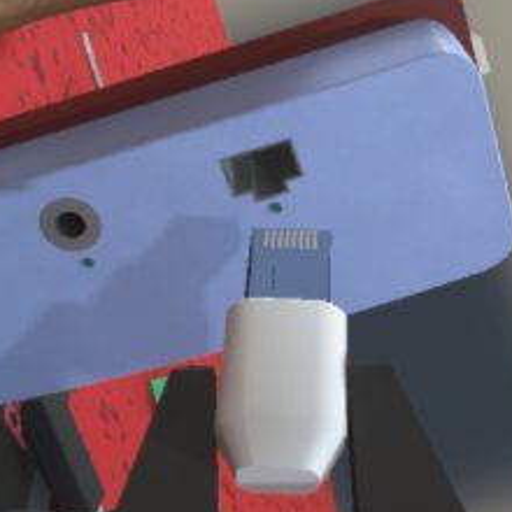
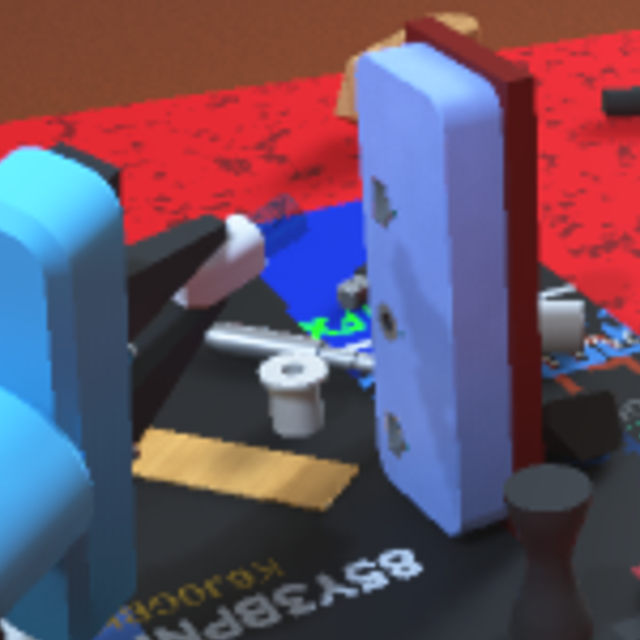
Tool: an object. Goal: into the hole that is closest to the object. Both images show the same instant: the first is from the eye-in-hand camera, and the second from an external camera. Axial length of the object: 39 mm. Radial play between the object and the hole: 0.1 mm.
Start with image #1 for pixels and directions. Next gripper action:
Swing the object's rear end 9° to the right and 15° toward the viewer, pivoting on its tip. Twist it 17° anticlockwise, as seen from its rear end. Move the object 3 mm to the left and 1 mm away from the viewer. Then push it straight in.
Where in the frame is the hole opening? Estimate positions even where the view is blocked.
[261, 168]
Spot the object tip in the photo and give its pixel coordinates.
[291, 242]
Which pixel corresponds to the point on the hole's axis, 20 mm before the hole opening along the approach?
[268, 229]
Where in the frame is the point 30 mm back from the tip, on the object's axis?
[280, 417]
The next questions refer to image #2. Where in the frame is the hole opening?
[380, 203]
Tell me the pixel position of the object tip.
[294, 214]
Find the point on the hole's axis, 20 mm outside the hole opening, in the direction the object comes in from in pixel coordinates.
[313, 220]
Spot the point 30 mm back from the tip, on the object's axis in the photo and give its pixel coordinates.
[205, 270]
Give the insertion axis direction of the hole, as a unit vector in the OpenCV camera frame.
[0.81, -0.26, 0.53]
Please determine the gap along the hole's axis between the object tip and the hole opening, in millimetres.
25 mm
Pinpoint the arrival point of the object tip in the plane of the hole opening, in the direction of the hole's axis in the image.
[379, 192]
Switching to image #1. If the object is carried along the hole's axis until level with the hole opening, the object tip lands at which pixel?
[279, 163]
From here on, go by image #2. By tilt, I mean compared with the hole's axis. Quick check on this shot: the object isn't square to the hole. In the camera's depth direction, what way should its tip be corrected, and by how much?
Toward the camera, 6°
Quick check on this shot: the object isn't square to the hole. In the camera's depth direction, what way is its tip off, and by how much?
Away from the camera, 6°
